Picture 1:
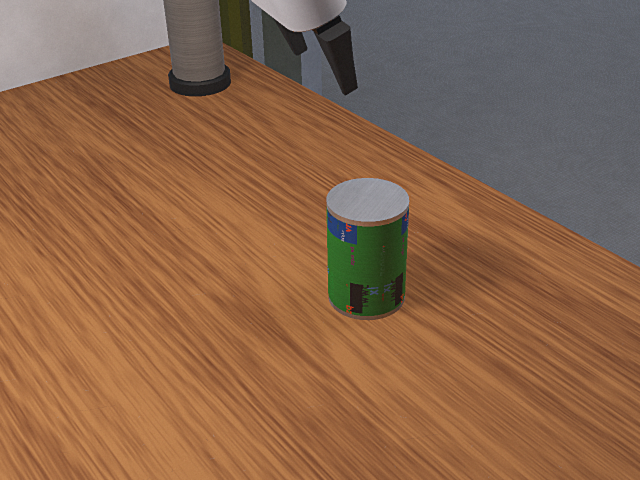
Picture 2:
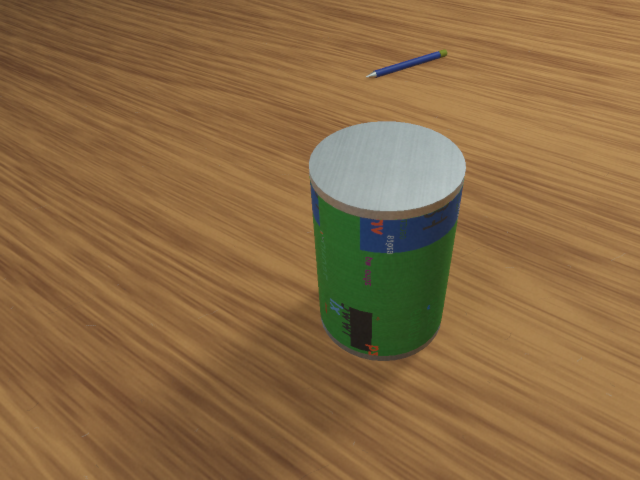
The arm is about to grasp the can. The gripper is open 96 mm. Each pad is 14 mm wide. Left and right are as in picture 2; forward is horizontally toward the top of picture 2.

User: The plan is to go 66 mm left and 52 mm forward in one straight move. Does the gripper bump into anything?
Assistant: No.
